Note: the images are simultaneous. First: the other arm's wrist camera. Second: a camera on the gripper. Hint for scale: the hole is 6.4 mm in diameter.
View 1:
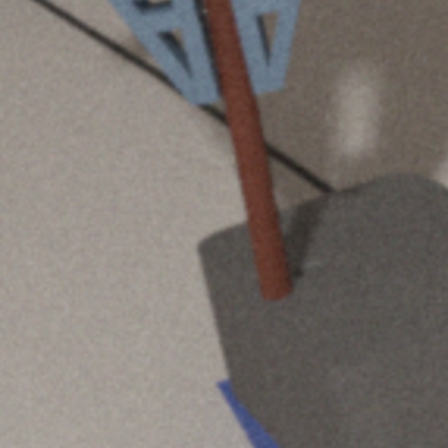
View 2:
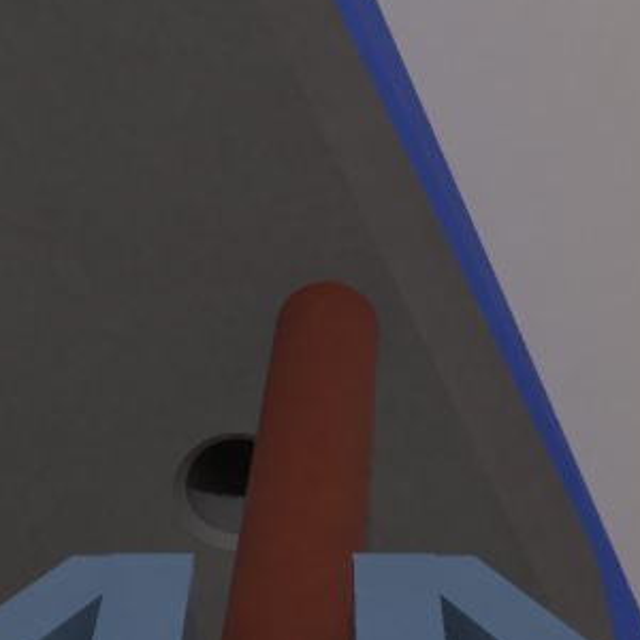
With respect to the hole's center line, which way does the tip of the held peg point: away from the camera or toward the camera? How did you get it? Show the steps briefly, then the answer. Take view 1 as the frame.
If it were straight, the held peg would be seen about 69° from end-on
It's seen about 66° from end-on
Its tail end leans 69 - 66 = 3° toward the camera, so its tip points away from the camera
Answer: away
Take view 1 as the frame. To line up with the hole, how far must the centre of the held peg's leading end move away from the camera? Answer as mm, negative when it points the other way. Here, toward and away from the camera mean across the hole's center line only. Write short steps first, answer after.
View 1: tip at (277, 293), hole at (308, 269)
View 2: tip at (327, 330), hole at (237, 491)
Let g be the gap along the axis, d the offset away from view 1's camera, and s the offset to the right in view 1
s ≈ -7.1 mm
In view 1 it looks -3.1 mm out along the axis: 0.93 g + 0.35 d = -3.1
In view 2 it looks -9.7 mm out along the axis: 0.45 g + 0.87 d + 0.21 s = -9.7
Solving: g = 0.3 mm, d = -9.6 mm
Answer: 9.6
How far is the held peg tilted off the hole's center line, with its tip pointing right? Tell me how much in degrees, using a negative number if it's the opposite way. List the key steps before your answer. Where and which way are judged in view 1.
Tip at (277, 293)
50 mm back along its center line: (230, 47)
If it were straight, that would be at (220, 47)
The difference has a component of 10.3 px right
At about 5.46 px/mm, that's 10.3 / 5.46 = 1.9 mm
Its tail end leans asin(1.9 / 50) = 2° that way, so its tip points left
Answer: -2
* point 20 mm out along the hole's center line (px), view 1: (287, 175)
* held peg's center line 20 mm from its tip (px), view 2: (310, 472)
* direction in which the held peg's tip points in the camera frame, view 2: [0.04, -0.23, 0.97]
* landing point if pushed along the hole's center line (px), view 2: (327, 328)
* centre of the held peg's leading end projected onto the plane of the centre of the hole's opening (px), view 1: (277, 294)
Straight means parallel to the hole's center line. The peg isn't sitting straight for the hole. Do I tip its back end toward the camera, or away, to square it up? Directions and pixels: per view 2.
Away
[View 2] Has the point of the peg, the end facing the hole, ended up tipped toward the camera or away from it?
Away from it
